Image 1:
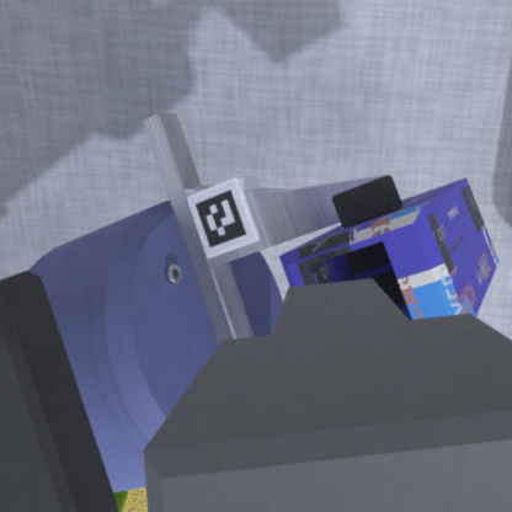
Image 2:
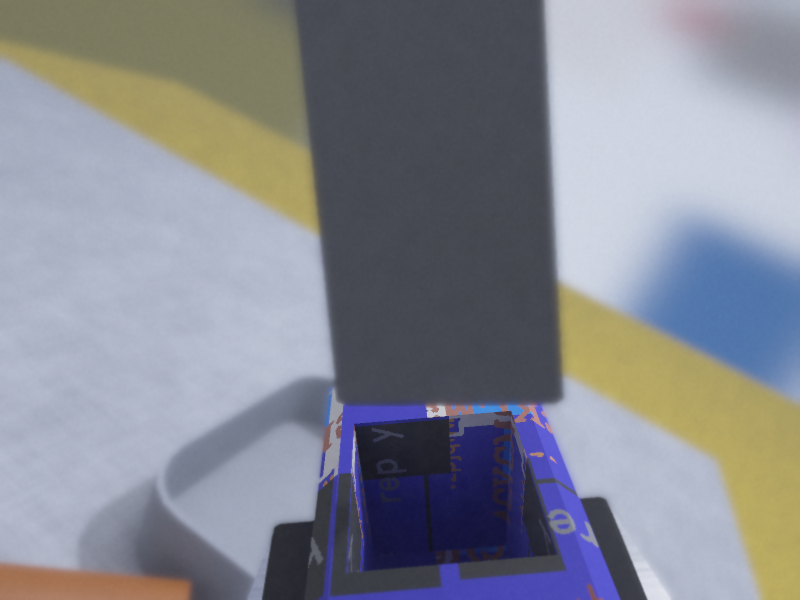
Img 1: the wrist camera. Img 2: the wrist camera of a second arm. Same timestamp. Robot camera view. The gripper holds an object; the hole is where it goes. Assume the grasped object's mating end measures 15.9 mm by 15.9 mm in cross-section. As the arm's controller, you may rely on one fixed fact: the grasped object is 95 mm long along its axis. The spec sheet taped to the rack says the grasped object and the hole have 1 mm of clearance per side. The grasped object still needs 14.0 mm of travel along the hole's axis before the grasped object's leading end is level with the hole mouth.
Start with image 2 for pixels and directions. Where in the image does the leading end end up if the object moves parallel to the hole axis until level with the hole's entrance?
(462,489)
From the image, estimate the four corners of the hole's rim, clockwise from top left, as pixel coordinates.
(354,423), (511,410), (557,554), (346,572)
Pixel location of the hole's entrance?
(441,479)
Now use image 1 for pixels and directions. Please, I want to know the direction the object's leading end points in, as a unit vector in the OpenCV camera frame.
[0.00, 0.11, 0.99]
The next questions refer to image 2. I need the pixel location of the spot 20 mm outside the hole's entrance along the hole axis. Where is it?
(432,306)
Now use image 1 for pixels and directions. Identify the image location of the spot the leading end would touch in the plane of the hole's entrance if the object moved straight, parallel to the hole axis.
(356,305)
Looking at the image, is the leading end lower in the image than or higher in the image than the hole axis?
lower
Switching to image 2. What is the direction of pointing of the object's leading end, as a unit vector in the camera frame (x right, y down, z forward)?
[0.09, 0.99, 0.13]
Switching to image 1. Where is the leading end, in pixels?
(334,325)
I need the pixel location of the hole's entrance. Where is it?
(359,294)
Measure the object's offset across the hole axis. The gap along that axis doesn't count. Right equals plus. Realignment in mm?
0.6 mm
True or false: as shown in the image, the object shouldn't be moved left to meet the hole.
True
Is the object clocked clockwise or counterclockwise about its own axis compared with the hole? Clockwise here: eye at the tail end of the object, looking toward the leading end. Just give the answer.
clockwise
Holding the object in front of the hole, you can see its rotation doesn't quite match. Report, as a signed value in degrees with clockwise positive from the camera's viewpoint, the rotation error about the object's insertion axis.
+14.0 degrees
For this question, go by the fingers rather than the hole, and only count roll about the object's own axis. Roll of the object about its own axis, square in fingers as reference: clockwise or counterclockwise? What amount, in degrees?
2.2 degrees counterclockwise
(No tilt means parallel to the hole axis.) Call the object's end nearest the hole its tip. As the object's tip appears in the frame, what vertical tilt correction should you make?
Tip tilted up
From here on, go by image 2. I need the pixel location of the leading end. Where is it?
(459,375)
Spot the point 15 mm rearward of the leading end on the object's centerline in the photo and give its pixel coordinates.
(446,193)
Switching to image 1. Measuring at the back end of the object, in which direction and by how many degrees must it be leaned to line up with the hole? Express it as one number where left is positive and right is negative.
+20.4°
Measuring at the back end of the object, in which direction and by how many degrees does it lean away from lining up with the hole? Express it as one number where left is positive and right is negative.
-20.4°
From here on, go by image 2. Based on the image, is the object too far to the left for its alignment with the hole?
No
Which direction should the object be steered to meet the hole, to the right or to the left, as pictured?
It should be steered to the left.
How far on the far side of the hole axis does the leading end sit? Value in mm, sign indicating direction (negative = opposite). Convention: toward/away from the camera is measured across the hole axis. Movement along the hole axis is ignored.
-1.2
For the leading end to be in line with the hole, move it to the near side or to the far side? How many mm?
1.2 mm to the far side
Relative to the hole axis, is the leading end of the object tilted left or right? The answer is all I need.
right
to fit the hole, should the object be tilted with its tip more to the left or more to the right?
left
